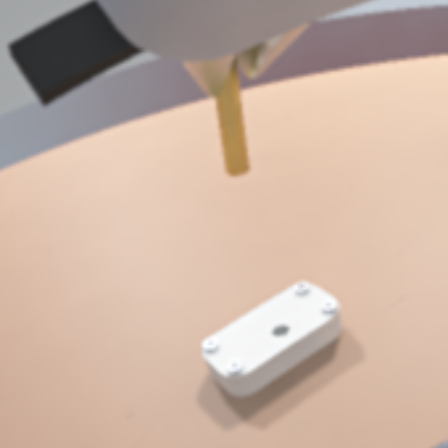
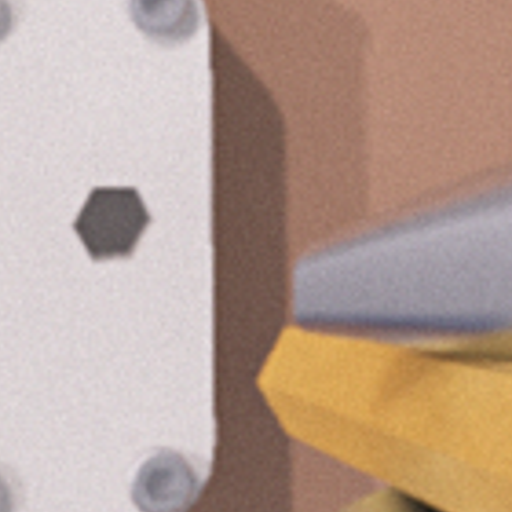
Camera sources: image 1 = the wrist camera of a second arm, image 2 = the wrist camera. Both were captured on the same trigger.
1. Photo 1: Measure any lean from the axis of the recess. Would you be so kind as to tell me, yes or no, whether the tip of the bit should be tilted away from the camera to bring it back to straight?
Yes
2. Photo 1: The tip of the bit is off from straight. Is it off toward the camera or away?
toward
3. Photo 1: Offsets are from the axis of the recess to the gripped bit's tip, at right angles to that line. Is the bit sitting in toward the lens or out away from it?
in
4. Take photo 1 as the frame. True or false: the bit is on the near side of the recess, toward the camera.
True
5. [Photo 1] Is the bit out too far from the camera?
No
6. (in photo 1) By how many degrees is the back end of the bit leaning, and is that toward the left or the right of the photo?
5.2°, toward the right.
